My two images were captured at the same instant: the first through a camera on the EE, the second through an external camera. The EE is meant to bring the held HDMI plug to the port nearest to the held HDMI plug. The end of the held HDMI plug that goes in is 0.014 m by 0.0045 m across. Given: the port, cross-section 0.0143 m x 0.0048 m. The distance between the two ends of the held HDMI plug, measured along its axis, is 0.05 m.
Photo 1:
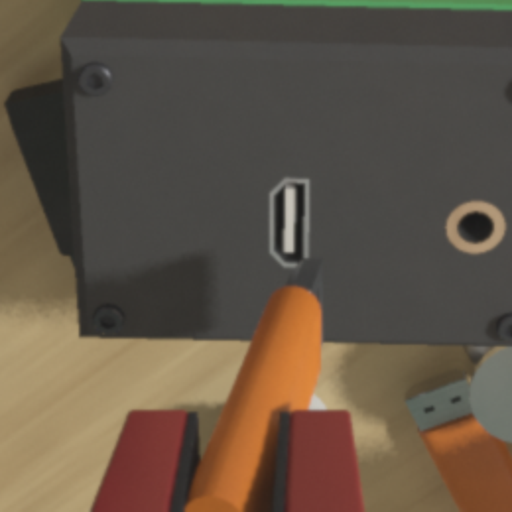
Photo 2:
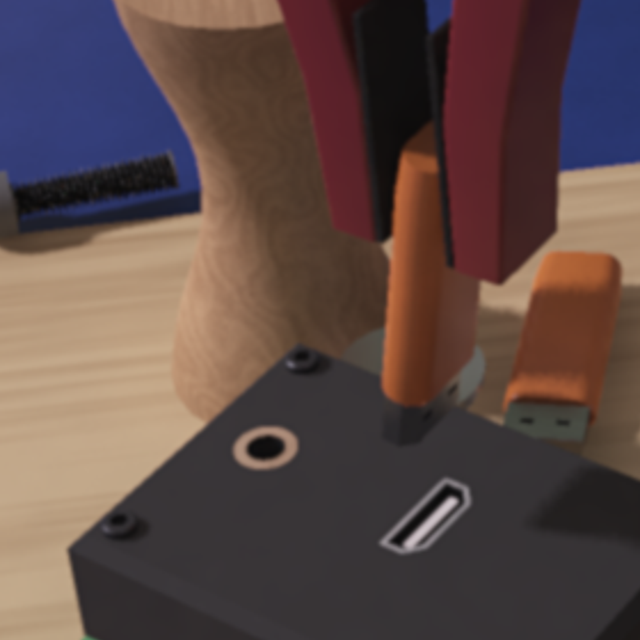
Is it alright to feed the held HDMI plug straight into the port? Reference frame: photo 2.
Not yet. Tilt the held HDMI plug's tail end 7 degrees left and 7 degrees away from the camera, pivoting on its leading end. Shift the held HDMI plug 0.5 mm left and 6.0 mm toward the camera. Then slide it straight in.
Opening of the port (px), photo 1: (289, 223)
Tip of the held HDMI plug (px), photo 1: (308, 298)
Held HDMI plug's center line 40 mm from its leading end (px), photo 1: (239, 486)
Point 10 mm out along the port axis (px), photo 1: (286, 257)
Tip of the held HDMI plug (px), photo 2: (424, 416)
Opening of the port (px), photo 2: (430, 518)
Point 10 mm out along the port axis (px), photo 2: (425, 463)
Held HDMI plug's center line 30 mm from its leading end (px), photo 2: (438, 256)
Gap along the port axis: 13.2 mm
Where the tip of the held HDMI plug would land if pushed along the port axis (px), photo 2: (431, 489)
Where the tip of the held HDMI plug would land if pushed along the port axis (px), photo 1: (310, 251)
